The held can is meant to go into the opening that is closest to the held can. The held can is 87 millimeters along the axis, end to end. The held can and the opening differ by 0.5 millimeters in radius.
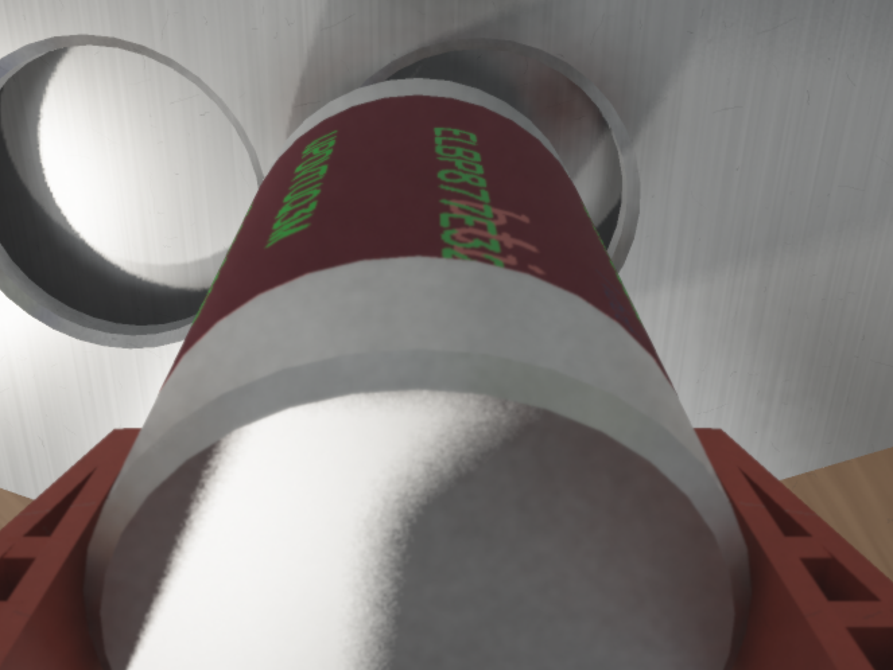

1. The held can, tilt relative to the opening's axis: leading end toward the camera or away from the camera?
toward

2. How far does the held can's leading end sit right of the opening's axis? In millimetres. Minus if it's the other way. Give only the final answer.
-10.0

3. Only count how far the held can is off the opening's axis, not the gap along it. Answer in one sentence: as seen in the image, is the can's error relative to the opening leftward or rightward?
Its error is leftward.

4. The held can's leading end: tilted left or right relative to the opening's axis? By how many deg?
2° left

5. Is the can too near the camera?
No

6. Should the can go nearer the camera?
Yes

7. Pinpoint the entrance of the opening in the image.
(474, 209)

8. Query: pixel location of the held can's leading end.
(417, 236)

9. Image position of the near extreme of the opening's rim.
(479, 50)

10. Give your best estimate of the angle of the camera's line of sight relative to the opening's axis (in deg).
17

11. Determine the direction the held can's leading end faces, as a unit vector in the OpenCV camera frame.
[0.00, -0.47, 0.88]

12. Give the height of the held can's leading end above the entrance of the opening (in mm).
10.9

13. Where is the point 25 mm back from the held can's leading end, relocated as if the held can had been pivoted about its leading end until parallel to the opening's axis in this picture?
(411, 291)
